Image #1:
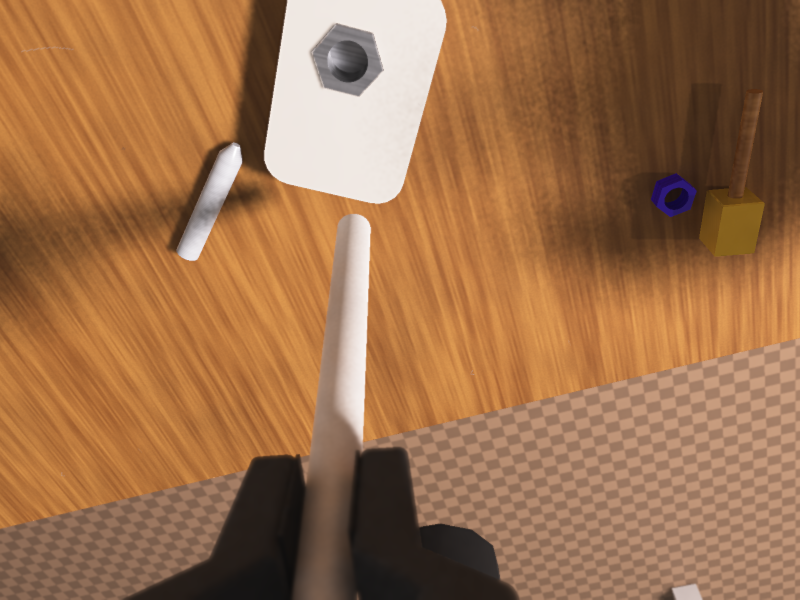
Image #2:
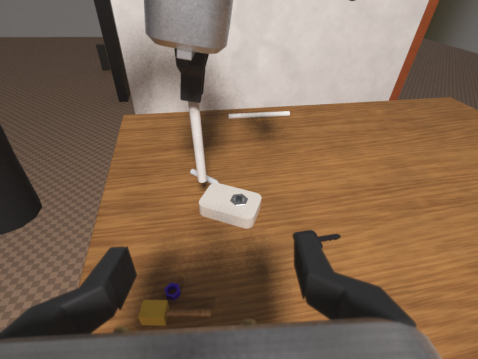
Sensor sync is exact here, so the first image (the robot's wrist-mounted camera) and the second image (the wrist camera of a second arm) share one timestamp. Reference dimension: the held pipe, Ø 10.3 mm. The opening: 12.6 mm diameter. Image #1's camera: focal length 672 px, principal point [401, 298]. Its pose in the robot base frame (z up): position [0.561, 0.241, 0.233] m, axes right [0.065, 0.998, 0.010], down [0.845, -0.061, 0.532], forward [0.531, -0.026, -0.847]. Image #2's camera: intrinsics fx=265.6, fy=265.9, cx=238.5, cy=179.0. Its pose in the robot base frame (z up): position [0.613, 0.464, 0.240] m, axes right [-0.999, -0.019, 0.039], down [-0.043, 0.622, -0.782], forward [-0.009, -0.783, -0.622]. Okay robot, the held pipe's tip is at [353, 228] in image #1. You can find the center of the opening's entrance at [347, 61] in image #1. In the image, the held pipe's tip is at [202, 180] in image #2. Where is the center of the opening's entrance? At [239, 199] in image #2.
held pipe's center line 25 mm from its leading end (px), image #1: [350, 271]
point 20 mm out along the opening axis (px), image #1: [343, 78]
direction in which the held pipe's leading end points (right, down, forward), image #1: [-0.02, -0.57, 0.82]
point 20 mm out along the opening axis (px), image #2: [239, 186]
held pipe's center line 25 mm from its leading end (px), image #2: [200, 162]
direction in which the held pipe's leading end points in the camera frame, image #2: [0.00, 0.78, 0.63]
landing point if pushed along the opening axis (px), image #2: [203, 197]
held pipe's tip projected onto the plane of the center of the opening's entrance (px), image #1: [357, 194]

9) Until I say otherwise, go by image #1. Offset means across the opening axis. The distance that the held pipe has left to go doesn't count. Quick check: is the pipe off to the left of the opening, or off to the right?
It's off to the right.

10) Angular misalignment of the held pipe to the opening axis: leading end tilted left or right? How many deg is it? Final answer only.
1° left

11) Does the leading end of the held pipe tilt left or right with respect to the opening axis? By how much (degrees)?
1° left

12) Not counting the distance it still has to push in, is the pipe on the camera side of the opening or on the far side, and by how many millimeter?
On the far side, 43.0 mm.

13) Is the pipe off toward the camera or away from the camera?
away from the camera

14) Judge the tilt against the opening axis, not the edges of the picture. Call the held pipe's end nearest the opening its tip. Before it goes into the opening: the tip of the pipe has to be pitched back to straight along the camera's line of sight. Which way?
Away from the lens

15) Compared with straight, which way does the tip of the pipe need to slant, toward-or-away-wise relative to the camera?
Away from the camera
